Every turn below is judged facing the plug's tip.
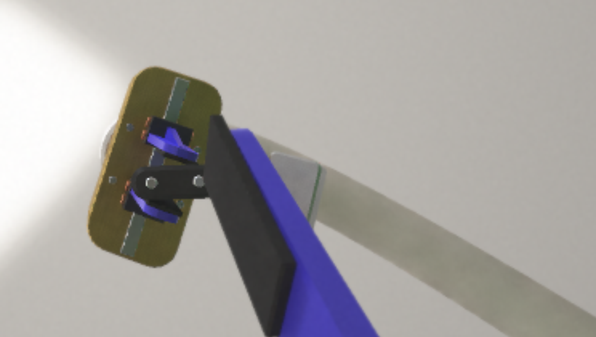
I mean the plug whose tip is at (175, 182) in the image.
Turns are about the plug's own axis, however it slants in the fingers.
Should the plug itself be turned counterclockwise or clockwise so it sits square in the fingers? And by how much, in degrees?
22 deg clockwise
